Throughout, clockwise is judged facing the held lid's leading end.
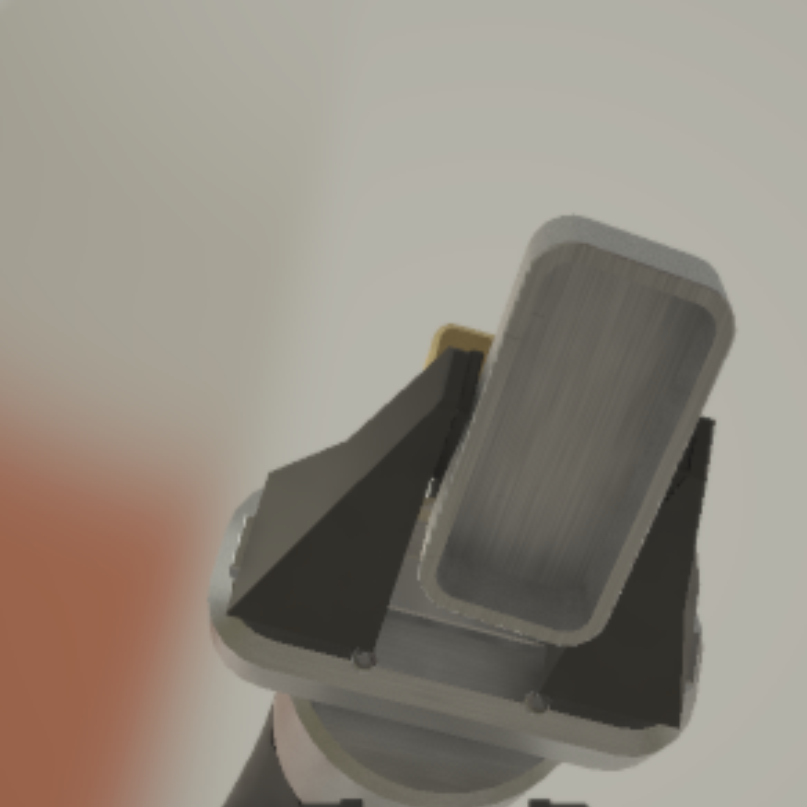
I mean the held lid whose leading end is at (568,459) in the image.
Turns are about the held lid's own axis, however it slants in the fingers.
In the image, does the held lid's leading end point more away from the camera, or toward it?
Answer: Toward
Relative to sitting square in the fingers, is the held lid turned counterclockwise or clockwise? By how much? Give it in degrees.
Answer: Clockwise, 3.2°
